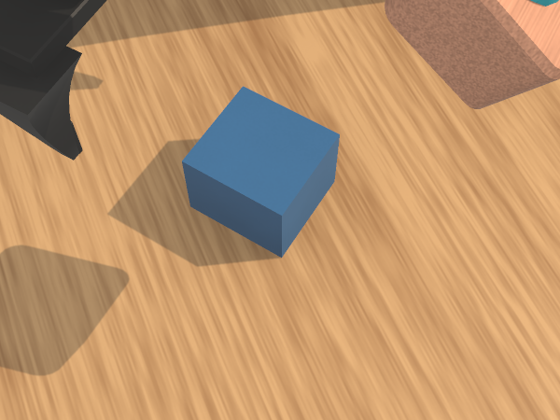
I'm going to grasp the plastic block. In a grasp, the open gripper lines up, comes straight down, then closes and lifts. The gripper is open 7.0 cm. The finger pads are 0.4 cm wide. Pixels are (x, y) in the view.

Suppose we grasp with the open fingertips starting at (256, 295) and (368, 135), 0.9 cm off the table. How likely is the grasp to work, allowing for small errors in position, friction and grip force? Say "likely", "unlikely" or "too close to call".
unlikely
